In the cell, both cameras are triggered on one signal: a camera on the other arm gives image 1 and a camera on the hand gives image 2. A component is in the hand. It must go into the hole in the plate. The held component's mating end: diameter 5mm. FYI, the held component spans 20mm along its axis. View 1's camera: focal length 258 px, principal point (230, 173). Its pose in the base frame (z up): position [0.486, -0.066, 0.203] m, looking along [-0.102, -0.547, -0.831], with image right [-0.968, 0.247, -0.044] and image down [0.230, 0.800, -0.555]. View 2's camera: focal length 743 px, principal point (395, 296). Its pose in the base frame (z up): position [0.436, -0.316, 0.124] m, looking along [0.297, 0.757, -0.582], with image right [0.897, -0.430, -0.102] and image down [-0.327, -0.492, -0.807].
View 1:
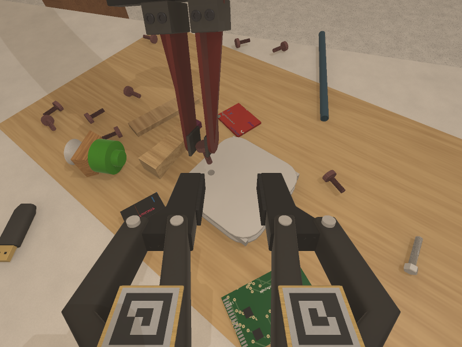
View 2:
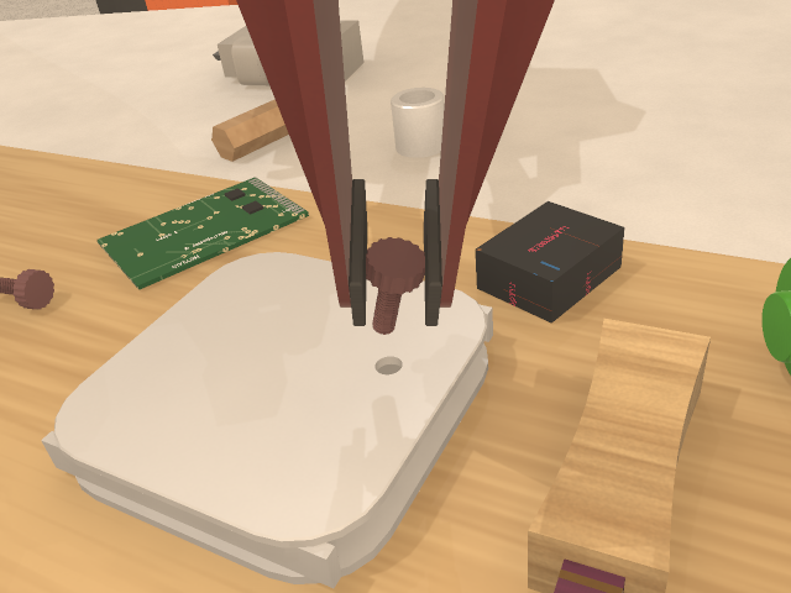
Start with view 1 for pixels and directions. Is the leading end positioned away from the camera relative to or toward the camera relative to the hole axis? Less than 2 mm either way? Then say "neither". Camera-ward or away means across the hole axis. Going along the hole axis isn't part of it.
neither
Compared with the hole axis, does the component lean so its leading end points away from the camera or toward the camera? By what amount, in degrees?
15 deg toward
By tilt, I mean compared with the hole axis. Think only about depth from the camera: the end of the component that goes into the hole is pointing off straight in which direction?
Toward the camera
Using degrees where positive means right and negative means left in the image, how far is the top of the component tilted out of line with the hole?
-9°
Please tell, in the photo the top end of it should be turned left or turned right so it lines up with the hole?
right
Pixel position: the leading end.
(209, 162)
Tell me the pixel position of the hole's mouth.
(211, 172)
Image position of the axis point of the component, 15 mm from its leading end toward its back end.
(204, 149)
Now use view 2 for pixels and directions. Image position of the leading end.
(383, 326)
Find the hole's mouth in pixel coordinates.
(388, 365)
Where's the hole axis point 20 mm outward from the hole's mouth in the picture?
(378, 293)
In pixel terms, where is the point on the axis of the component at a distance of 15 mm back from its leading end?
(393, 276)
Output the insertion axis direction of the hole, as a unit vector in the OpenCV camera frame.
[0.10, 0.81, 0.58]
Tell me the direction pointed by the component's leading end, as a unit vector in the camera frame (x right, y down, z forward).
[-0.14, 0.69, 0.71]
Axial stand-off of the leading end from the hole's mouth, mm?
12 mm
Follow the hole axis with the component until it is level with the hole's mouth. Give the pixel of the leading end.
(389, 370)
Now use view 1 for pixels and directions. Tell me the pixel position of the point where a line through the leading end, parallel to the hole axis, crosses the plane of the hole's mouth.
(211, 171)
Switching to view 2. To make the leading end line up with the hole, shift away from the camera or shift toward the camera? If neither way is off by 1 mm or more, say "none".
Away
